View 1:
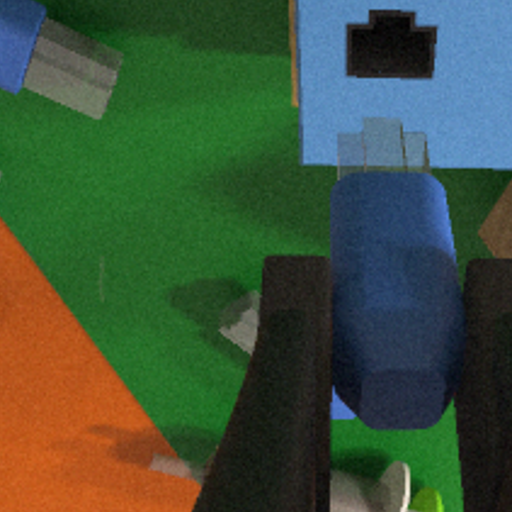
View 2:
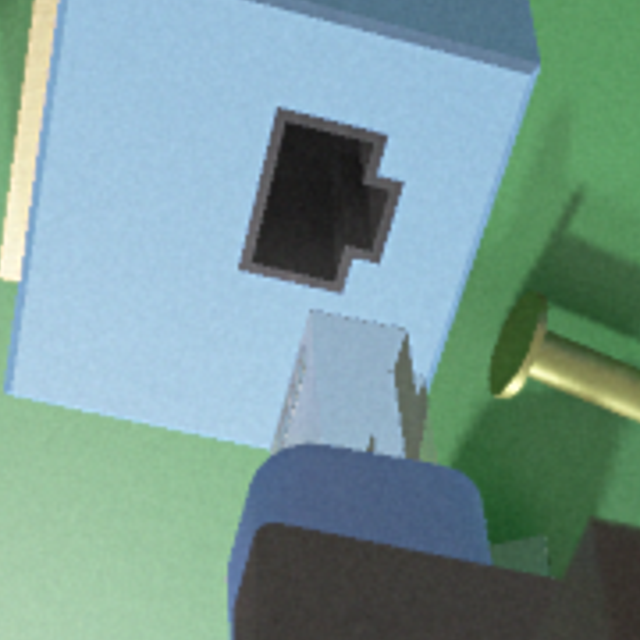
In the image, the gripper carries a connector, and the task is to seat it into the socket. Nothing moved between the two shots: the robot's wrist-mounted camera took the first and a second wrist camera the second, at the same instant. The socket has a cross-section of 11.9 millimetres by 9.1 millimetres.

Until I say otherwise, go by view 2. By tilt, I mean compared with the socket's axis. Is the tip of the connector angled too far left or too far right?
Too far left
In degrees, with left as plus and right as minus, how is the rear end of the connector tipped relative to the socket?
-3°
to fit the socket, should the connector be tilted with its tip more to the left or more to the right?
right
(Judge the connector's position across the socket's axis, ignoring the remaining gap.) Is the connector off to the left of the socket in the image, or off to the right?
It's off to the right.
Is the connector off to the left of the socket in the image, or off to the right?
It's off to the right.
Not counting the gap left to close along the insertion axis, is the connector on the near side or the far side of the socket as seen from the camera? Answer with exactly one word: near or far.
near
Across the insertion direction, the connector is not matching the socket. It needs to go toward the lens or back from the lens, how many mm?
Back from the lens, 1.9 mm.
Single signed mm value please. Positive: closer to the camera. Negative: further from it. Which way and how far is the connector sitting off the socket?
1.9
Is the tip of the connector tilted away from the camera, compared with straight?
No
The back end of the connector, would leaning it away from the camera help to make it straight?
No
